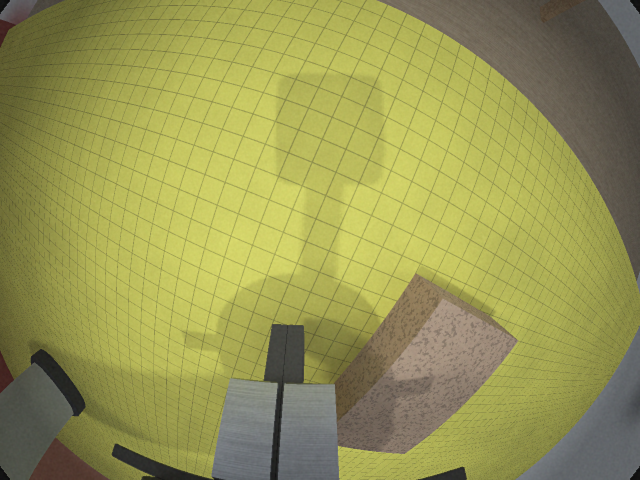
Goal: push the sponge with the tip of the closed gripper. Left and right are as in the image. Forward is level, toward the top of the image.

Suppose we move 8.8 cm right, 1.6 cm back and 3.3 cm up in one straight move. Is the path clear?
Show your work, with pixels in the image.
Path of the gripper's tip: (289, 337) to (490, 389)
Height above the table: 1.0 cm to 4.3 cm
After 2.4 cm, a finger hits the sponge at (366, 393).
Answer: No.

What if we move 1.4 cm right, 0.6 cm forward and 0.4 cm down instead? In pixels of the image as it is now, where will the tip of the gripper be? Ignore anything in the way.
(320, 321)

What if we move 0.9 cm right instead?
(310, 337)

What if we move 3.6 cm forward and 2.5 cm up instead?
(275, 286)

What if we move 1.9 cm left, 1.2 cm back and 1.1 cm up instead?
(247, 372)

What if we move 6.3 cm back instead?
(296, 418)
